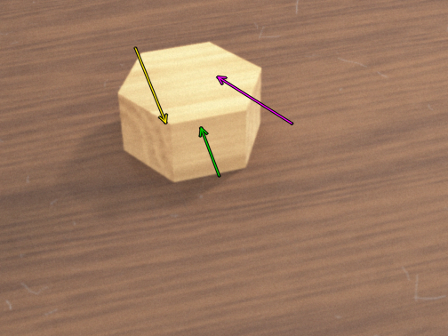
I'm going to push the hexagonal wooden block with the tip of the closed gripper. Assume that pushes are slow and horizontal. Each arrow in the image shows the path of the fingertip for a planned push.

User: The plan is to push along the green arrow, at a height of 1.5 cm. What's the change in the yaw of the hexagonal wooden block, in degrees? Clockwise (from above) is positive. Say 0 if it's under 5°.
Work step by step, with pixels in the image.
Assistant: The push goes from (219, 176) to (201, 128).
In the image, it goes mostly up.
The center of mass is at (192, 109). Projected to the push's height, it's at (192, 104).
The push's line passes through the center of mass.
Pushing up, through the center of mass, slides it with almost no turn.
Answer: 0
